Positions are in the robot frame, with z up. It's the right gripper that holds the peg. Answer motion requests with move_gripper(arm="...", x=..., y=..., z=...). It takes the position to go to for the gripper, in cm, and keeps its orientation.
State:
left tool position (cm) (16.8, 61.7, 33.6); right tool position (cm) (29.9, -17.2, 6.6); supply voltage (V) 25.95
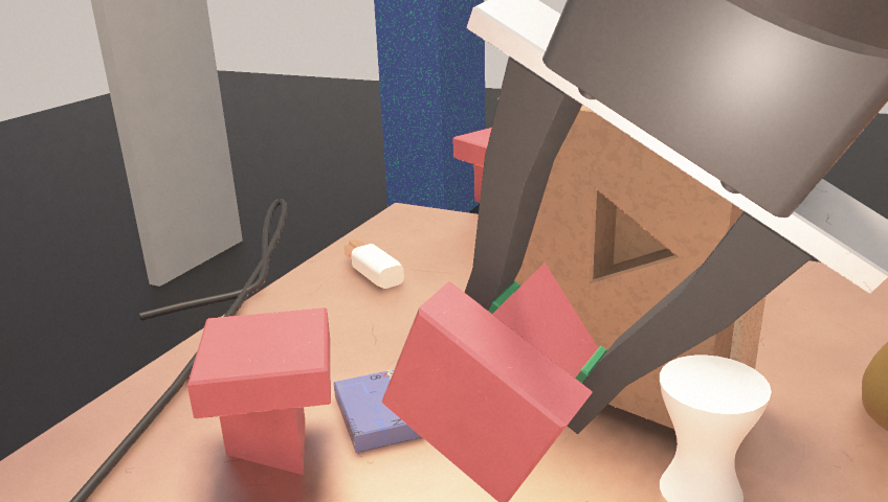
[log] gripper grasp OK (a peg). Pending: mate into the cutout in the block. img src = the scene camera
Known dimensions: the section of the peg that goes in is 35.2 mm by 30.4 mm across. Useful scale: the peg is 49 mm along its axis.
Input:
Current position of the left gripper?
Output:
(16.8, 61.7, 33.6)
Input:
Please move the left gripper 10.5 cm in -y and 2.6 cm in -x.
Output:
move_gripper(arm="left", x=14.2, y=51.2, z=33.6)
